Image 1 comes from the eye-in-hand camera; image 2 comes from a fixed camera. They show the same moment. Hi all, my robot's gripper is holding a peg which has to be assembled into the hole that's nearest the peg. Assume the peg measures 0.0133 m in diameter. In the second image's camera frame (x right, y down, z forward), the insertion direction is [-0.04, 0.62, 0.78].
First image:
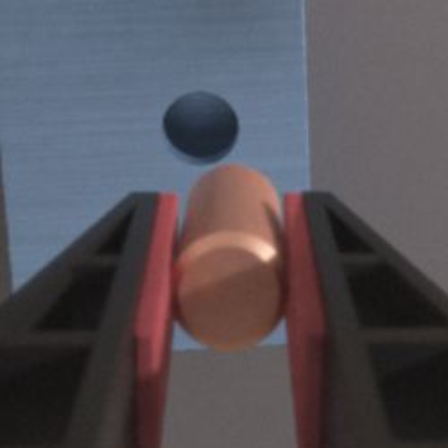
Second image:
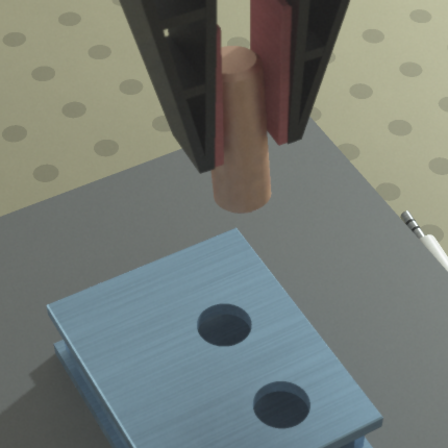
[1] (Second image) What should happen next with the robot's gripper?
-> Tilt the peg's back end 4.2° right and 7.0° closer to the camera, pivoting on its tip. Move the peg 5 mm left and 4 mm closer to the camera. Then push it straight in.
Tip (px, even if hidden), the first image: (232, 208)
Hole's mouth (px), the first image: (200, 128)
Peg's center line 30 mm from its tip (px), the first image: (230, 274)
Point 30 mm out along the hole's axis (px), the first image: (194, 190)
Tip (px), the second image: (242, 198)
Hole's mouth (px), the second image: (224, 324)
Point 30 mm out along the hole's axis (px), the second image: (223, 245)
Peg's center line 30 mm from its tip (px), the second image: (233, 88)
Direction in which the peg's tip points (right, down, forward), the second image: [0.03, 0.71, 0.70]
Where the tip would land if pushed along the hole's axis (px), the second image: (241, 312)
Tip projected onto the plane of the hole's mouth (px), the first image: (233, 119)
